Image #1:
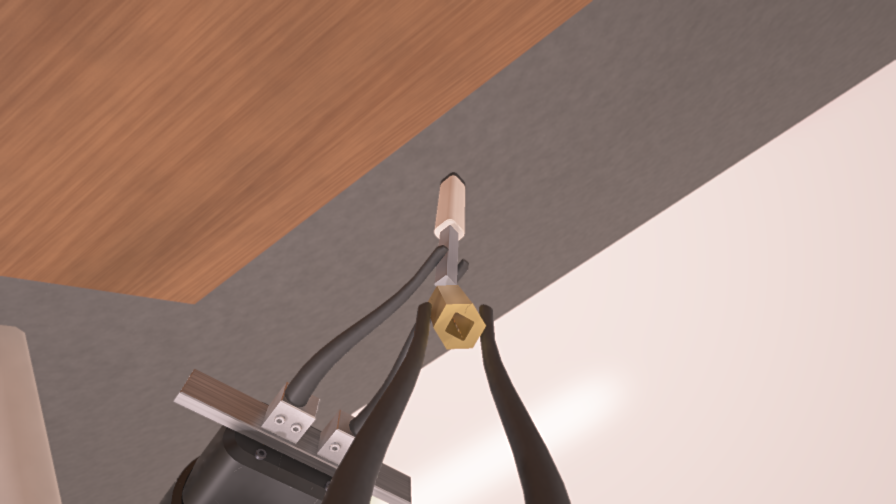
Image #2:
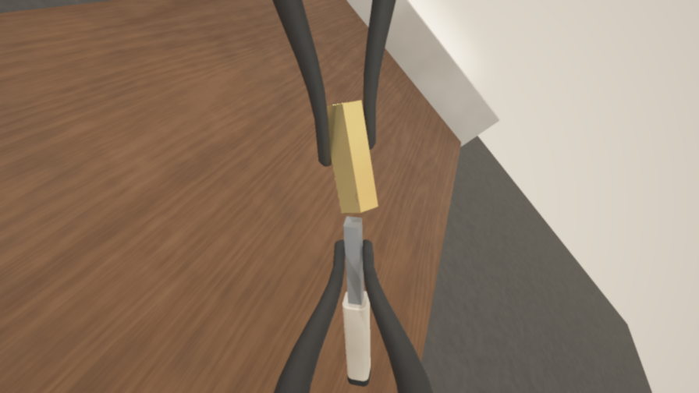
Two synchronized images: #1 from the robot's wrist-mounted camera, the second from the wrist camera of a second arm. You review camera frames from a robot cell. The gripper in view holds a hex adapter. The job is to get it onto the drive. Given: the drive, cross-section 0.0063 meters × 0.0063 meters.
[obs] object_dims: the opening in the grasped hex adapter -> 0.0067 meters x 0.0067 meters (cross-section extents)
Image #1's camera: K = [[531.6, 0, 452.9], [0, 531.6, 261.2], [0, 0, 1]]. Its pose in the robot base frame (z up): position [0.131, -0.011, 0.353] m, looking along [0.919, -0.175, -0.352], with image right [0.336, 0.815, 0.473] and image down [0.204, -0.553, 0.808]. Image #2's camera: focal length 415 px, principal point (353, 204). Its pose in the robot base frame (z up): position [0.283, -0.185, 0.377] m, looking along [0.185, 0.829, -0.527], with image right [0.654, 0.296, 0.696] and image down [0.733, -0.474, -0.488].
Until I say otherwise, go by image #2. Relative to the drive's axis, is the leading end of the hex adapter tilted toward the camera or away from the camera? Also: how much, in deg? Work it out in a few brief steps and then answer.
If it were straight, the hex adapter would be seen about 52° from end-on
It's seen about 75° from end-on
Its rear end leans 75 - 52 = 23° away from the camera, so its leading end points toward the camera
Answer: Toward, 23 degrees
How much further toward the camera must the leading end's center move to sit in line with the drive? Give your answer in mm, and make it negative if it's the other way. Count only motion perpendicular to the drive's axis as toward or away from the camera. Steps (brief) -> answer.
Image #2: leading end at (358, 207), drive at (352, 222)
Image #1: leading end at (447, 303), drive at (445, 285)
Let g be the gap along the axis, d the offset away from image #2's camera, and s the offset to the right in image #2
s ≈ 2.6 mm
In image #2 it looks 5.2 mm out along the axis: 0.77 g + 0.64 d - 0.01 s = 5.2
In image #1 it looks 6.7 mm out along the axis: 0.52 g - 0.72 d + 0.46 s = 6.7
Solving: g = 8.2 mm, d = -1.7 mm
Answer: -1.7
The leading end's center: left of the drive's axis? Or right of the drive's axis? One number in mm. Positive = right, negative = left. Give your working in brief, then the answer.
Leading end at (358, 207), drive at (352, 222)
Gap along the axis ≈ 8.2 mm
Pushed straight on, it lands at (359, 224)
Its miss has a component of 6.6 px right
Scale that way ≈ 2.57 px/mm
Offset = 6.6 / 2.57 = 2.6 mm
Answer: +2.6
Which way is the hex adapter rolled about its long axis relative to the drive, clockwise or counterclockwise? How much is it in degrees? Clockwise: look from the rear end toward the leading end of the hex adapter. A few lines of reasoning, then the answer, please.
Across its leading end, its midline runs from (341, 211) to (376, 204)
Matched to the drive, that would run from (341, 209) to (376, 206)
So it's rolled about 19° counterclockwise
Answer: Counterclockwise, 19 degrees
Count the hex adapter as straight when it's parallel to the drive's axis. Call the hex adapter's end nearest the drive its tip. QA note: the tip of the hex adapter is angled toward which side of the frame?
Right
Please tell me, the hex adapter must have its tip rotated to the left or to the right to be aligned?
To the left.
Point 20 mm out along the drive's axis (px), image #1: (443, 314)
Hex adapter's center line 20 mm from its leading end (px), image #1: (453, 314)
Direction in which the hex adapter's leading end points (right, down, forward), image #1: [-0.10, -0.10, 0.99]
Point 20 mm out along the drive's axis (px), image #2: (350, 179)
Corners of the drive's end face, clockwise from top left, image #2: (346, 216), (362, 217), (359, 228), (343, 226)
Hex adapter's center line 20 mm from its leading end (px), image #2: (350, 155)
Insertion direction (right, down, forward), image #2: [0.03, 0.80, 0.60]
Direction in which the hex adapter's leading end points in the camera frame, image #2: [0.17, 0.96, 0.24]
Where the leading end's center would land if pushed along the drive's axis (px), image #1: (448, 291)
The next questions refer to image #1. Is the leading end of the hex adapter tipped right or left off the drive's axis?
Left
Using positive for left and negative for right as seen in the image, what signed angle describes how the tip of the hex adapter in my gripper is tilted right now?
6°
